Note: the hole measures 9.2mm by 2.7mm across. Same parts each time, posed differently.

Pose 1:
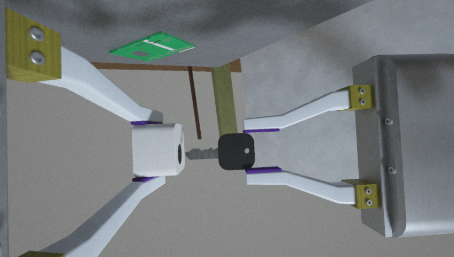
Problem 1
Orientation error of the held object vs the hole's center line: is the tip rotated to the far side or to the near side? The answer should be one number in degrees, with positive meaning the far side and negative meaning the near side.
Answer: 0
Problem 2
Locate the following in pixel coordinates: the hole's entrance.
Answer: (179, 154)
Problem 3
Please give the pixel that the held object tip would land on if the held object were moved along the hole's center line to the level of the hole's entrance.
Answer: (179, 154)
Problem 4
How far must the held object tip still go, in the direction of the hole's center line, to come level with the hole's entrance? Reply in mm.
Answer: 4.2 mm

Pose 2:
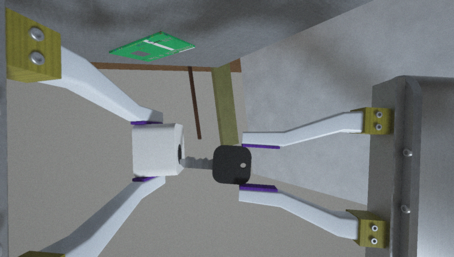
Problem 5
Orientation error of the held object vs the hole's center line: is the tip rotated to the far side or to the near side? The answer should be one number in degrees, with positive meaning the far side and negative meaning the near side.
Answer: 5
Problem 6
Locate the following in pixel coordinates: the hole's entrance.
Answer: (179, 154)
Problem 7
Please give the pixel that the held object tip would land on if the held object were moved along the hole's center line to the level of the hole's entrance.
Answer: (179, 161)
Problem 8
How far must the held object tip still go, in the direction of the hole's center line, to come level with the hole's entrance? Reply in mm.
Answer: 0.4 mm

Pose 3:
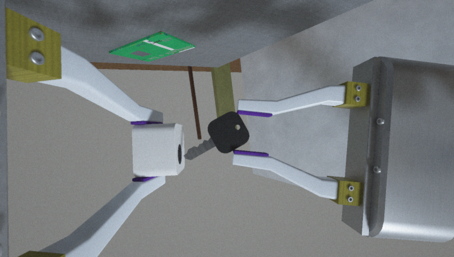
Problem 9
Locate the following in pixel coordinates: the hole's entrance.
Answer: (179, 154)
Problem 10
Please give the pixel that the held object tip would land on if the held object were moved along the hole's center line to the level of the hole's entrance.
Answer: (180, 157)
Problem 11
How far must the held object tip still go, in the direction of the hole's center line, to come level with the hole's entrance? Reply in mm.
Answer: 3.1 mm

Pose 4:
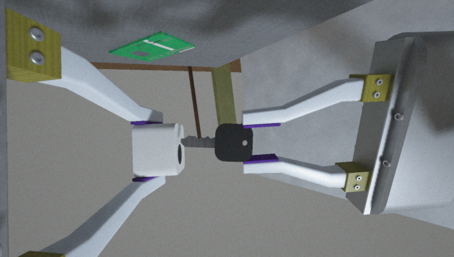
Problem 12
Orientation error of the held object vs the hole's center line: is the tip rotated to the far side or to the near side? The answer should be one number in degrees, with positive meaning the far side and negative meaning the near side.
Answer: -2
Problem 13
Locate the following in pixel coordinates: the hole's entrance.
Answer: (179, 154)
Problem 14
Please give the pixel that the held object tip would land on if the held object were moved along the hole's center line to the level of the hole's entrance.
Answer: (177, 140)
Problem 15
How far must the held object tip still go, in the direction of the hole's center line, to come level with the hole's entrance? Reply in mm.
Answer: 2.3 mm

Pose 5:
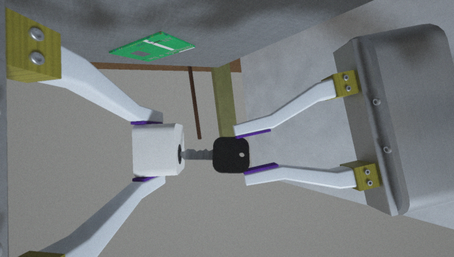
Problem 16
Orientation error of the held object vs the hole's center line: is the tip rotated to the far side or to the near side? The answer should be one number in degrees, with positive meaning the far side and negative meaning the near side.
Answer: 2
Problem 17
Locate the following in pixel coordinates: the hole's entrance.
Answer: (179, 154)
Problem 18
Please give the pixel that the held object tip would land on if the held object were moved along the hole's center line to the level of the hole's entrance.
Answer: (180, 153)
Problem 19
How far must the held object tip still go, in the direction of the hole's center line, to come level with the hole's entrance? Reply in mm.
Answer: 0.3 mm
